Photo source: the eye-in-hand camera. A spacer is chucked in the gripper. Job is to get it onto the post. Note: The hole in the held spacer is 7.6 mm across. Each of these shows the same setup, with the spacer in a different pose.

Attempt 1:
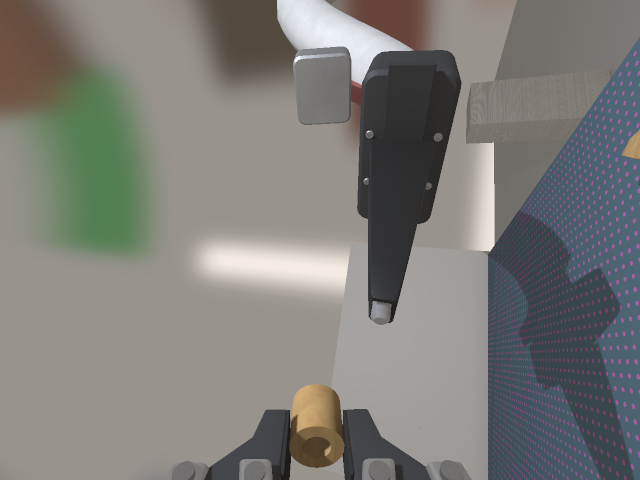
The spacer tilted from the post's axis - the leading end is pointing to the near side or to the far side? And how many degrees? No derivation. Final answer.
Far side, 26°

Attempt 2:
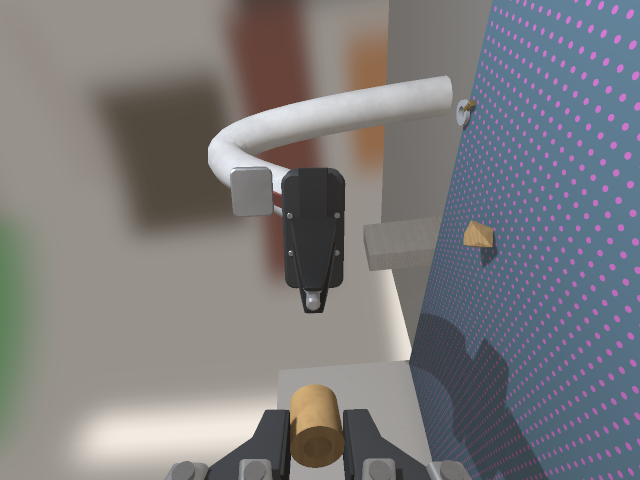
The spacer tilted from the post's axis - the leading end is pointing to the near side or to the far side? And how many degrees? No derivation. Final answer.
0°

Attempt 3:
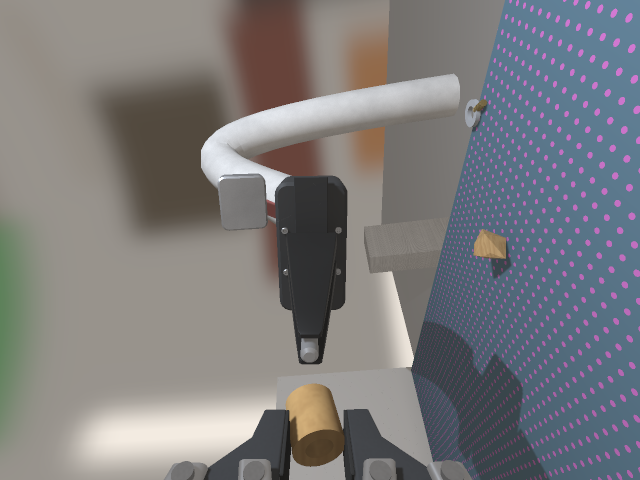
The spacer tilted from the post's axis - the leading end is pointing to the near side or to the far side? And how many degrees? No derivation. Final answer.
Near side, 6°

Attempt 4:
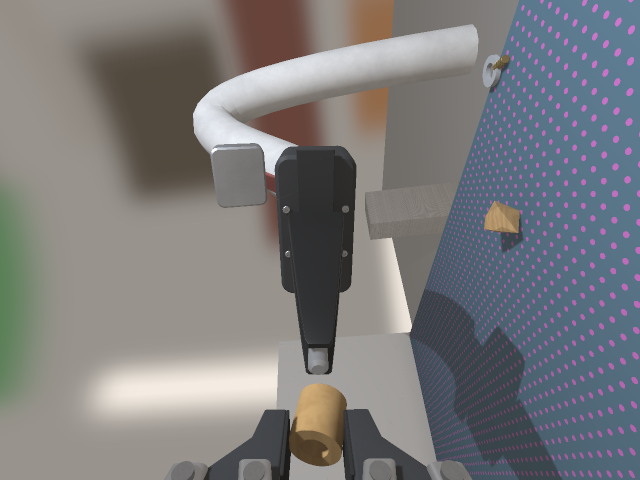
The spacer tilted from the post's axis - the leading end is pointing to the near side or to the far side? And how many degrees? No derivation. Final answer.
0°

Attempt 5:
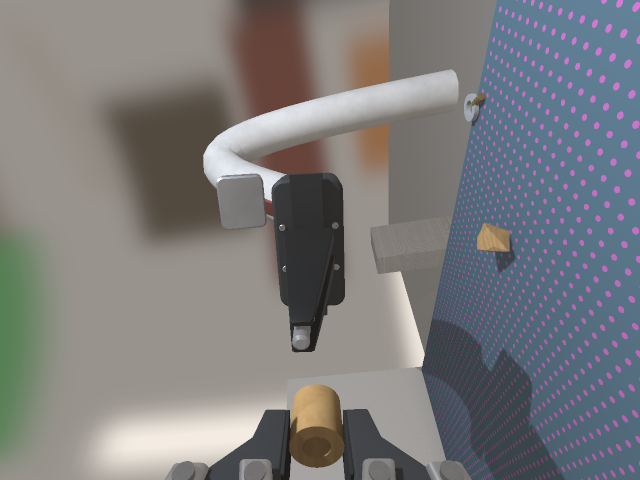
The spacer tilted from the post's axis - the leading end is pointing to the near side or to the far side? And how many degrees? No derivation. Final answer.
Near side, 1°

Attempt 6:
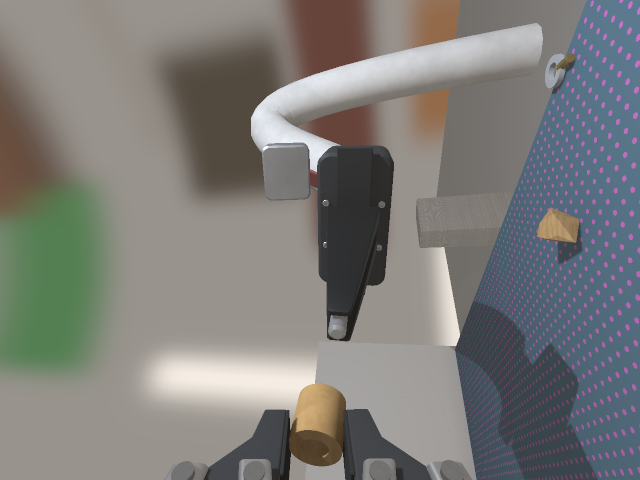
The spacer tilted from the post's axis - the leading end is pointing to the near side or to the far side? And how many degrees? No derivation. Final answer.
Near side, 1°

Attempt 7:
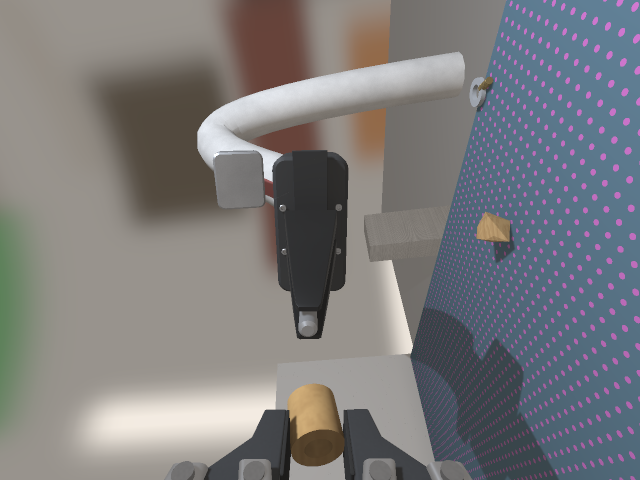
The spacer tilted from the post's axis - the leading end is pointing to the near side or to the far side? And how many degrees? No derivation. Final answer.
Near side, 3°

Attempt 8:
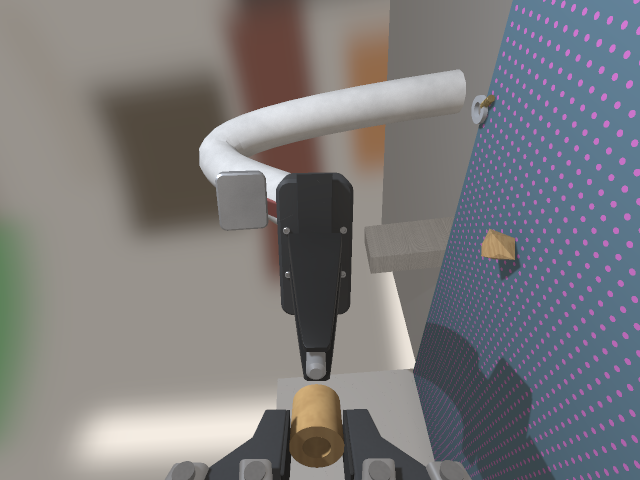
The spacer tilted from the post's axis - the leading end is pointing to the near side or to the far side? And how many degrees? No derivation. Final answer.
0°
